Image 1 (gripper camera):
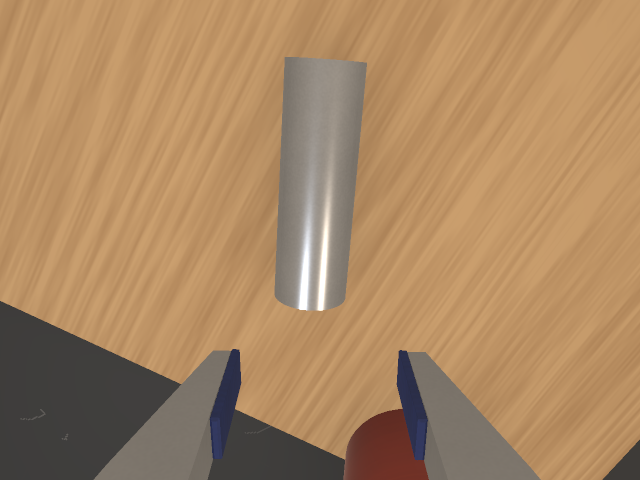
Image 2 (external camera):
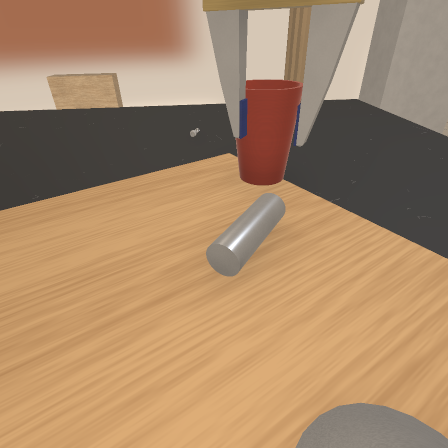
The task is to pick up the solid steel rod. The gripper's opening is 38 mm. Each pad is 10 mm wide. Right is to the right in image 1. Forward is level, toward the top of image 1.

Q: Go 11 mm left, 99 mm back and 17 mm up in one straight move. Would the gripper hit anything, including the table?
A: Yes.
